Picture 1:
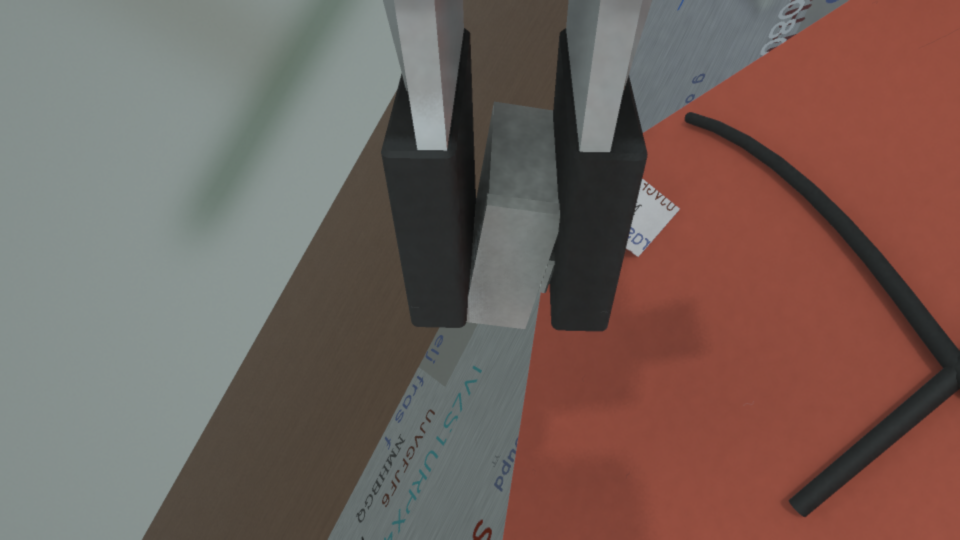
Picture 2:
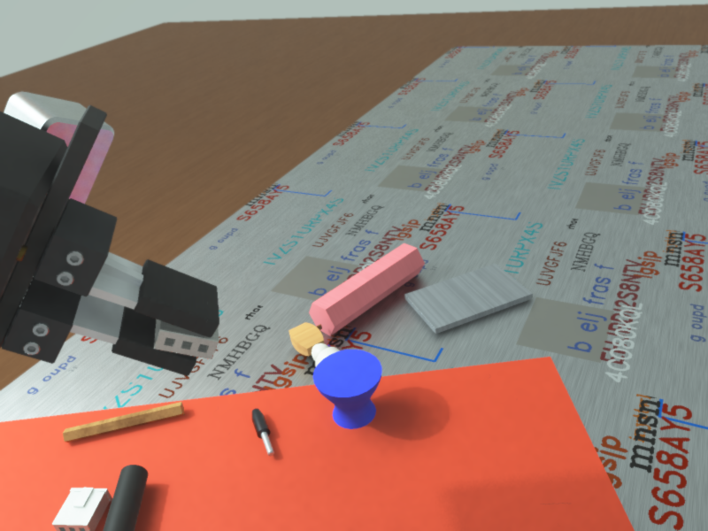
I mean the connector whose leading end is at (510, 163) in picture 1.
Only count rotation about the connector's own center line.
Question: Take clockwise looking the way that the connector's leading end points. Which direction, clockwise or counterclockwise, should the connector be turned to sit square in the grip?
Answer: counterclockwise
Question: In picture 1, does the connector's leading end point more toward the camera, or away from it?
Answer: away
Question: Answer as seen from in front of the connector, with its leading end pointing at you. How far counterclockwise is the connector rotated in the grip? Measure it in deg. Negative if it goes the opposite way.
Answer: 9
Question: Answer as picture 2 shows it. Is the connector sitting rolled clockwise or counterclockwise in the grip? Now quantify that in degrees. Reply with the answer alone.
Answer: 9° counterclockwise
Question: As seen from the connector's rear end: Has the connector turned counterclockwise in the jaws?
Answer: no
